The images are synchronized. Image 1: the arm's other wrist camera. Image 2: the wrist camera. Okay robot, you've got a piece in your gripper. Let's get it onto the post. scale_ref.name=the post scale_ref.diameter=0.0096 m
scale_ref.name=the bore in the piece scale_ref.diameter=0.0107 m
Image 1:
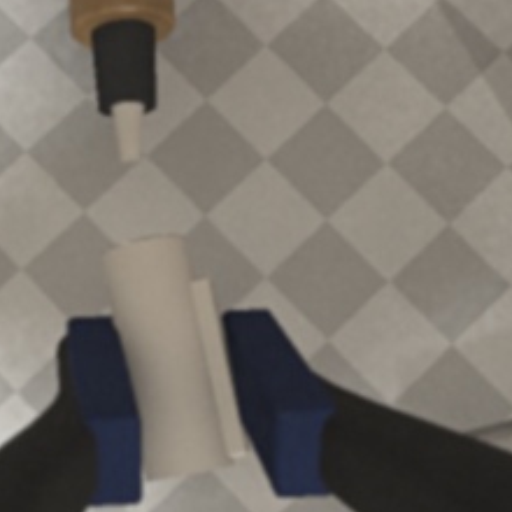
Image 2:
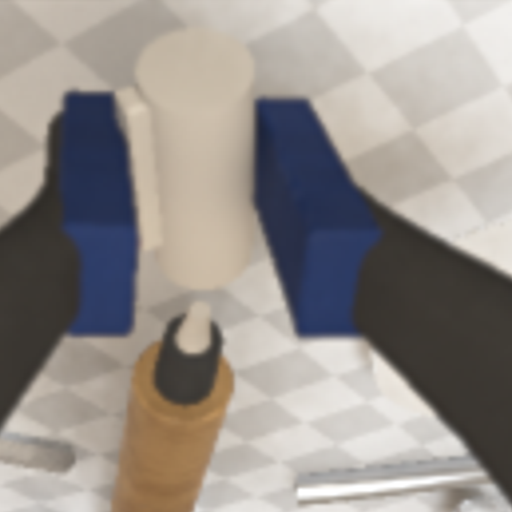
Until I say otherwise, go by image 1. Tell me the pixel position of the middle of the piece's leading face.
(142,246)

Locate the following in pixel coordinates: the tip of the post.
(130,159)

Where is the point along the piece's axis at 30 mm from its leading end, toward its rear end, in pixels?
(186,453)

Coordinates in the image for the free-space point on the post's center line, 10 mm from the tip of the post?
(134,226)

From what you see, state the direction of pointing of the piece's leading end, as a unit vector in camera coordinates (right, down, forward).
[-0.19, -0.97, 0.15]

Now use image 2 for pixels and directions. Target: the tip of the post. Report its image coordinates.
(200,310)

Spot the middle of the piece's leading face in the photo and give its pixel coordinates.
(203,250)

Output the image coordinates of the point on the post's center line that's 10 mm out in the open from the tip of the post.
(209,269)

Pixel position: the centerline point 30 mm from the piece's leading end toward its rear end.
(196,87)

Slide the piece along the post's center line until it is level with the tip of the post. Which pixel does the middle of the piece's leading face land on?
(192,303)

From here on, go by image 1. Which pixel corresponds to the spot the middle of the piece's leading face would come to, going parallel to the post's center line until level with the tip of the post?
(136,161)

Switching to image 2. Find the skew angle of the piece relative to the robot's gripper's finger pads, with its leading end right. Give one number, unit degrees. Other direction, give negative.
8.4

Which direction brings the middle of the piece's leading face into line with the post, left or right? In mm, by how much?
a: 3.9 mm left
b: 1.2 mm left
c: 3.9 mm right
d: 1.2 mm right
d

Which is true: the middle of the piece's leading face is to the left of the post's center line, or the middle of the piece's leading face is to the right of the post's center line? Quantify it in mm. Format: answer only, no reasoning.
left, 1.2 mm

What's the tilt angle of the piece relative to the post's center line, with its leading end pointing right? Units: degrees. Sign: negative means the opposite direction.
8.3

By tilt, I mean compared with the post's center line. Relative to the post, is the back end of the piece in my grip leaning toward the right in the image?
No
